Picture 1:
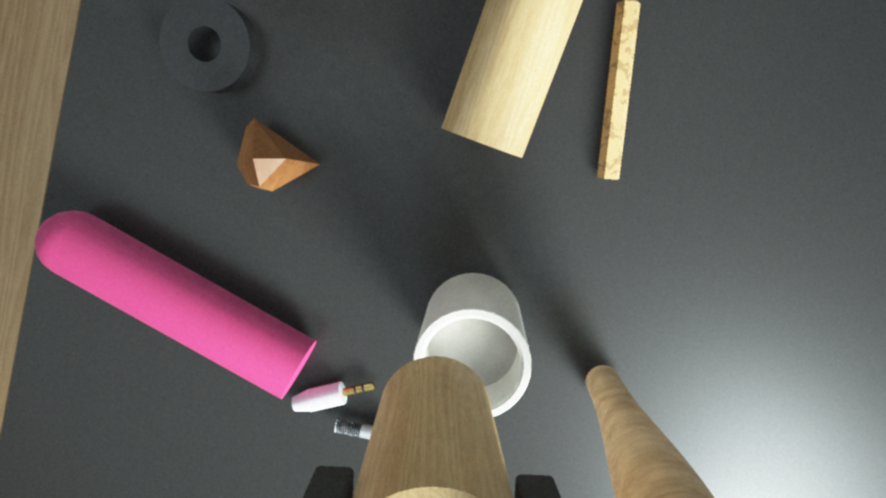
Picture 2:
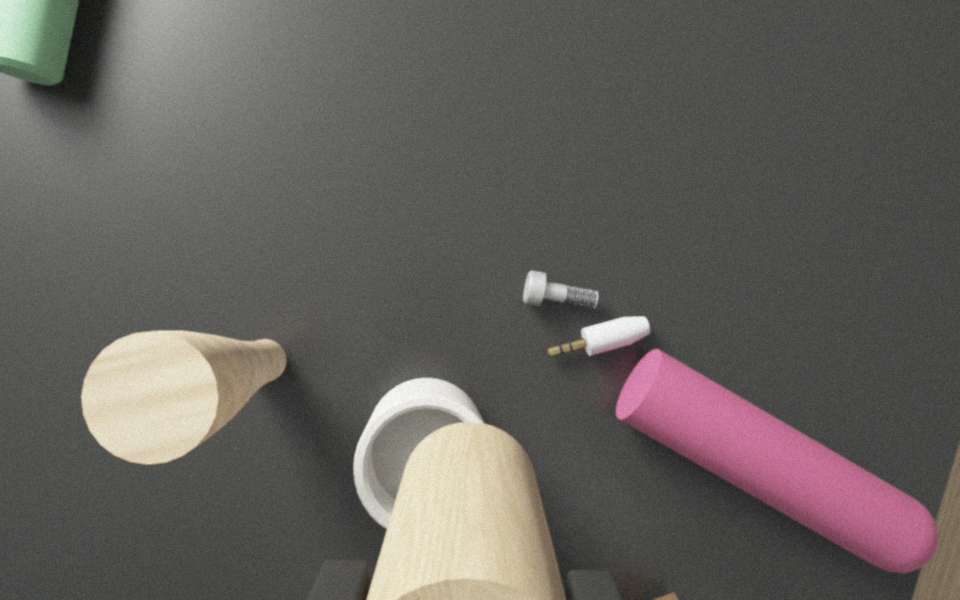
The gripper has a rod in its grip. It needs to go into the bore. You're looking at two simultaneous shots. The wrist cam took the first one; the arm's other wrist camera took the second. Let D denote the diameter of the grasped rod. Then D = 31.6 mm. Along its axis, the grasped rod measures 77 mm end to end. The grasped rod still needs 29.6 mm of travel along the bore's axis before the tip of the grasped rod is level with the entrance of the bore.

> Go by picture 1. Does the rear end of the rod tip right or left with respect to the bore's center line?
Right

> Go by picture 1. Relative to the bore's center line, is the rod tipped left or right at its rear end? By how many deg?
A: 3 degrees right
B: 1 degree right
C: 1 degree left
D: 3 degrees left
A

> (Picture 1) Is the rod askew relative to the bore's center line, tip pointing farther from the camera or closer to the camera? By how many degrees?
6 degrees farther

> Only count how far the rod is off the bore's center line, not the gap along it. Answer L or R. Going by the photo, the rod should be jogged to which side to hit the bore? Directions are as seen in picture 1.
R

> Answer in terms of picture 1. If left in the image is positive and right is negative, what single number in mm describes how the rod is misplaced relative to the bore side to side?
+9.9 mm

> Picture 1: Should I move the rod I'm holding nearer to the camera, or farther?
I should move it nearer.

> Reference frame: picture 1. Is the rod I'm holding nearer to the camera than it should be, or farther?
It's farther than it should be.
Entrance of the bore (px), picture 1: (471, 365)
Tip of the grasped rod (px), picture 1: (435, 409)
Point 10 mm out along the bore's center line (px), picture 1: (471, 377)
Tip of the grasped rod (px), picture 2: (469, 487)
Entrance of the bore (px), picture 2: (426, 468)
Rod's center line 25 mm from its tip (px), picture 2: (468, 531)
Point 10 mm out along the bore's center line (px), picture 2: (426, 476)
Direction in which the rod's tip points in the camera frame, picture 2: [-0.01, -0.09, 1.00]
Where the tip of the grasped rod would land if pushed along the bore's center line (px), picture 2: (462, 461)
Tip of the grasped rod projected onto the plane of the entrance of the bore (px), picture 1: (441, 369)

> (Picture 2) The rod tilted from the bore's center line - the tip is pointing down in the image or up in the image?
Up

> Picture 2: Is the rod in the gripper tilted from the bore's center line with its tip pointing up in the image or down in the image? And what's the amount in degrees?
6 degrees up
